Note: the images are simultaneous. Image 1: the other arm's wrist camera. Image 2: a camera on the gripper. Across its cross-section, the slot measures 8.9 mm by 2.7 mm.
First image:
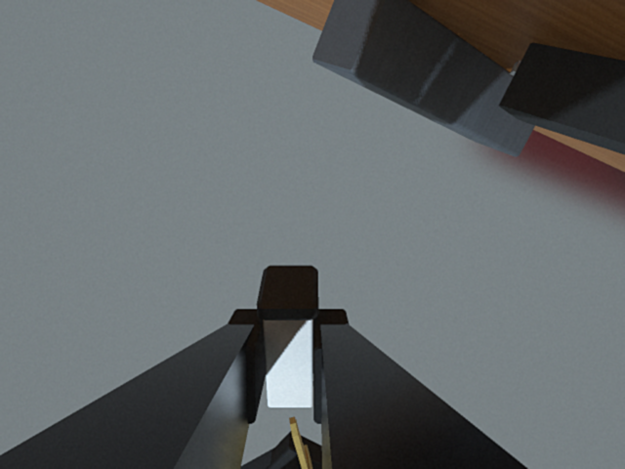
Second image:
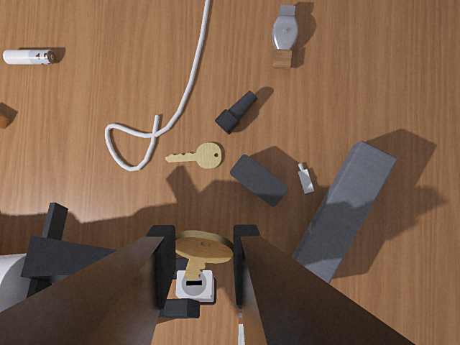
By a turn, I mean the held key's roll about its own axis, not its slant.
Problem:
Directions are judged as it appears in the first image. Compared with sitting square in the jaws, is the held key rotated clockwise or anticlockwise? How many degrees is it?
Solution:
9 degrees anticlockwise
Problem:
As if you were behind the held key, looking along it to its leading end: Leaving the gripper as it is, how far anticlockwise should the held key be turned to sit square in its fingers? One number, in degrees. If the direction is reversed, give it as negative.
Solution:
+9
